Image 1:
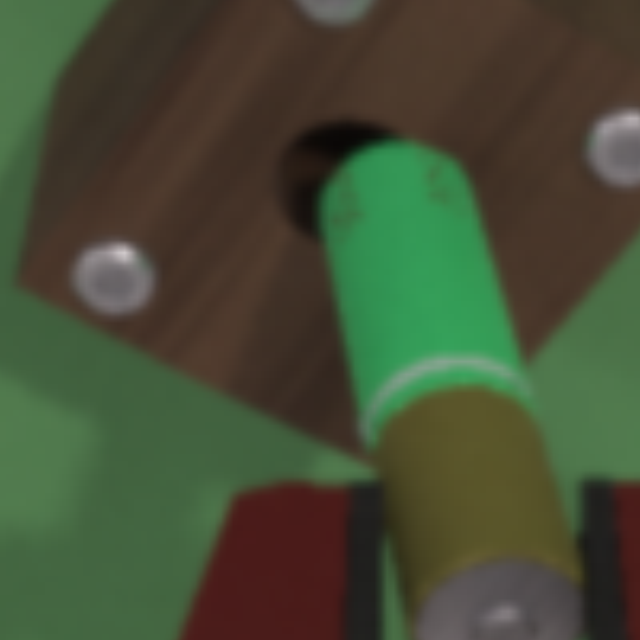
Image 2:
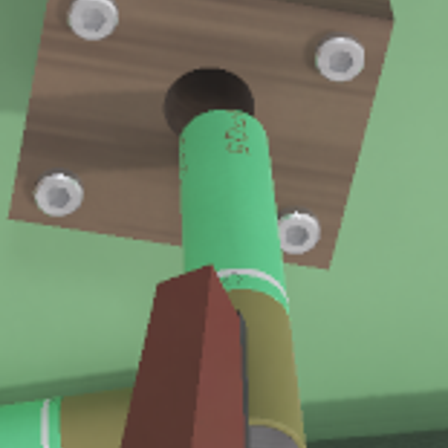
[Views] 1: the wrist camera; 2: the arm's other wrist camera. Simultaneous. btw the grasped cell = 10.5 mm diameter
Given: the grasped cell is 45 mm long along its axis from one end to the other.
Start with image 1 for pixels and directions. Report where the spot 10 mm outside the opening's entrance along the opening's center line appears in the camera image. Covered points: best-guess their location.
(349, 263)
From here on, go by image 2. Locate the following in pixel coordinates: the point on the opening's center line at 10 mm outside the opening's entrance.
(209, 156)
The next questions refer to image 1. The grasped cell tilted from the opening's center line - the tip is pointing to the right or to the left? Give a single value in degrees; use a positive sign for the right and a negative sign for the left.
-7
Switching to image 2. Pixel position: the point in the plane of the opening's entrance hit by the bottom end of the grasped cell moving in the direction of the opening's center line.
(222, 128)
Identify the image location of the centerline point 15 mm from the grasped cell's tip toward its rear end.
(230, 234)
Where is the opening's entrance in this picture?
(209, 107)
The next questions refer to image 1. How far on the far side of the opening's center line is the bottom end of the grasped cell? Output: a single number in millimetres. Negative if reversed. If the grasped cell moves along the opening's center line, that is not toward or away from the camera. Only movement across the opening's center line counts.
-0.4
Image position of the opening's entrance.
(349, 184)
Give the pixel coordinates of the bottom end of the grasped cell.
(395, 203)
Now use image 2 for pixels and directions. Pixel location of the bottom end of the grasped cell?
(222, 142)
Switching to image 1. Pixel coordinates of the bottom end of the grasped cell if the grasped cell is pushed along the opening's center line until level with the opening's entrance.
(394, 179)
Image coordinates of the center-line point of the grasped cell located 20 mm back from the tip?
(437, 372)
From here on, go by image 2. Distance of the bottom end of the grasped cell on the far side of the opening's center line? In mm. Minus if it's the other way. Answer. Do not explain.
2.8
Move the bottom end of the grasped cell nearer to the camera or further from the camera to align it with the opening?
Nearer
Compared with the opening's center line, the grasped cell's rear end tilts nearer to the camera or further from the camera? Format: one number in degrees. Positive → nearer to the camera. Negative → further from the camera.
-6
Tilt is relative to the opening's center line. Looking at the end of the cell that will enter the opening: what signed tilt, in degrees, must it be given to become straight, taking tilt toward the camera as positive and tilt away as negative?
-6°
